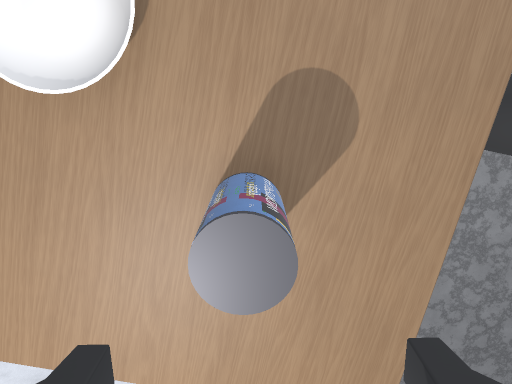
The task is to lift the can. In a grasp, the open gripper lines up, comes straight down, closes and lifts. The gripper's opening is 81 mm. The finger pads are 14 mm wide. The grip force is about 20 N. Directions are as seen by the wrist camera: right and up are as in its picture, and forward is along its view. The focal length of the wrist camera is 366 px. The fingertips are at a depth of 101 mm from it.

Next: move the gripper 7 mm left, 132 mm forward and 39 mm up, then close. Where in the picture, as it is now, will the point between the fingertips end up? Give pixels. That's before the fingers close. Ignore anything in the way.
(245, 205)

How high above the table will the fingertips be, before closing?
99 mm

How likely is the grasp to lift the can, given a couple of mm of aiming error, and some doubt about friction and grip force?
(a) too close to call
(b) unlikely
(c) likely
b

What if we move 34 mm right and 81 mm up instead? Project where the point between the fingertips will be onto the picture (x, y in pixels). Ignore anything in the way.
(381, 70)

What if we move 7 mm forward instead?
(258, 352)

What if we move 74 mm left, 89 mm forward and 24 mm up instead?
(114, 236)
